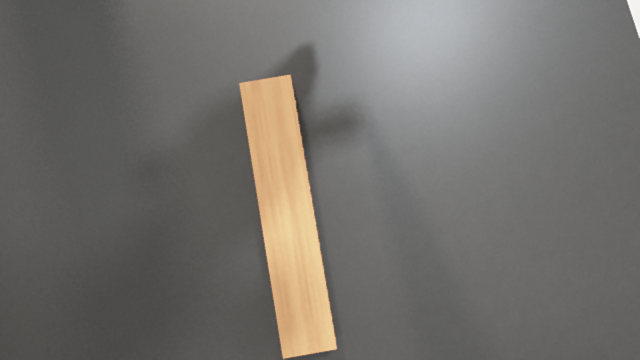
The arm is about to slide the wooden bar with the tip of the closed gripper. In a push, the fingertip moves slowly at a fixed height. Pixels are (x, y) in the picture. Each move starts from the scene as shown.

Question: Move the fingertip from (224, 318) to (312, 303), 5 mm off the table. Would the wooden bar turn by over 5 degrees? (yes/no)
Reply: yes

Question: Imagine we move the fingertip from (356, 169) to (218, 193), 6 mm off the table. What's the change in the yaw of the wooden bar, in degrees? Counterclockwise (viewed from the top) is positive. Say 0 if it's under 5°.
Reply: 40

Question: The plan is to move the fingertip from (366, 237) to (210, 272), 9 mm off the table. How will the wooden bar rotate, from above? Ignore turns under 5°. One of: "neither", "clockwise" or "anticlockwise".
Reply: clockwise

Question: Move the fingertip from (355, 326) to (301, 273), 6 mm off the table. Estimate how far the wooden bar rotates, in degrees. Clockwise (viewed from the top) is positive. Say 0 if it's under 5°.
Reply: 13

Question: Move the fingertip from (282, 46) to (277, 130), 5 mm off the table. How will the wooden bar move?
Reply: It slides along with almost no turn.

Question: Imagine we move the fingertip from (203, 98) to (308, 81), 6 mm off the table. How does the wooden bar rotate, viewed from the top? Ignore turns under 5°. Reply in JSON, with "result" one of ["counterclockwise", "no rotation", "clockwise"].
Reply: {"result": "clockwise"}

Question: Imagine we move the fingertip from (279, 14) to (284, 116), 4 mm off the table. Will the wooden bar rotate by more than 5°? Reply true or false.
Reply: false
